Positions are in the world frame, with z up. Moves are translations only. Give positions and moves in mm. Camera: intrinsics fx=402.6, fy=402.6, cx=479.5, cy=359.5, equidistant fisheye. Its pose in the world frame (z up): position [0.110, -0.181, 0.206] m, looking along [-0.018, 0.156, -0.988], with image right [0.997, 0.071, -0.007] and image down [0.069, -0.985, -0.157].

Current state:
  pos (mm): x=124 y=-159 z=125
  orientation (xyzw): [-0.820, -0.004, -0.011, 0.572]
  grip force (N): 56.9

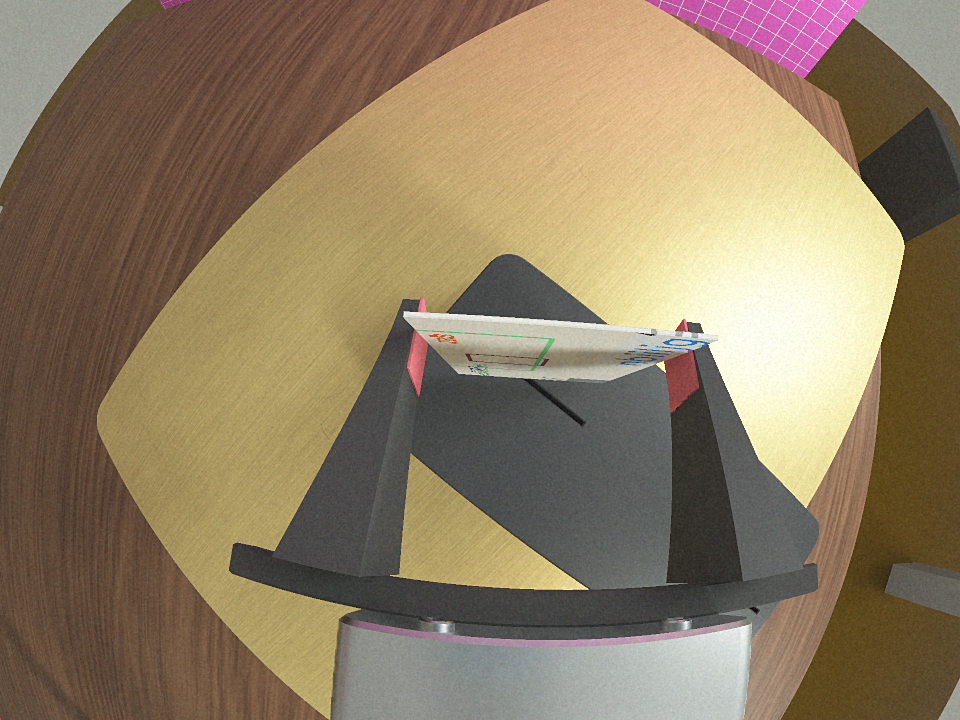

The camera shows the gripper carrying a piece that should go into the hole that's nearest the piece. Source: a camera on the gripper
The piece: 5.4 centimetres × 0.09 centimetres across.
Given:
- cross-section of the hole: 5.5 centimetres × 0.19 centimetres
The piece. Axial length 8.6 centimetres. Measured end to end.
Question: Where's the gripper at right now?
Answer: x=124 y=-159 z=125

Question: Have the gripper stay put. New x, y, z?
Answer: x=124 y=-159 z=125
